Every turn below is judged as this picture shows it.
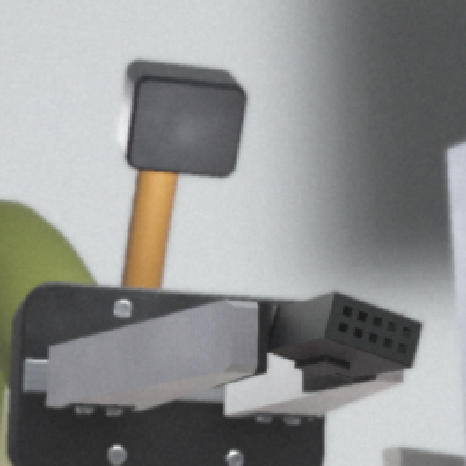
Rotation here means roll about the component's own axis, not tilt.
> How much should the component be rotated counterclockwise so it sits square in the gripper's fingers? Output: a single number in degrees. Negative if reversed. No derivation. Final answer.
13
